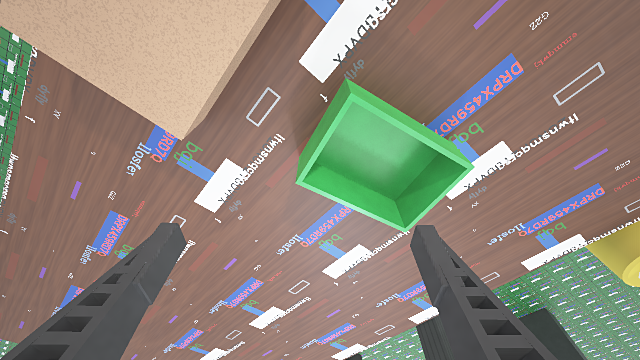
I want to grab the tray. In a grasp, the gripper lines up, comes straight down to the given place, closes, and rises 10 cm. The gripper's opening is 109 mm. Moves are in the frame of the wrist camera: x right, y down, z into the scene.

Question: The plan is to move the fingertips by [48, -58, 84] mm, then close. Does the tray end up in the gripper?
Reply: No.

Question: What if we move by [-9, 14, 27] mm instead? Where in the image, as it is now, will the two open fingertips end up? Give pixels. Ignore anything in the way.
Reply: [193, 248] and [380, 250]

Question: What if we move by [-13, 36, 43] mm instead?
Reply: [199, 276] and [368, 277]

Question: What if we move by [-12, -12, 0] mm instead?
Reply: [158, 207] and [387, 209]

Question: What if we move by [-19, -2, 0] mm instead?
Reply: [144, 230] and [373, 232]

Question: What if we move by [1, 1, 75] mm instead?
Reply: [236, 214] and [378, 215]

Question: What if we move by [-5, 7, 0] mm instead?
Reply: [173, 248] and [402, 250]

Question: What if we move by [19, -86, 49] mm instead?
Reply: [250, 90] and [413, 91]

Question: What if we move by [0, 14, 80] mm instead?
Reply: [238, 230] and [375, 231]
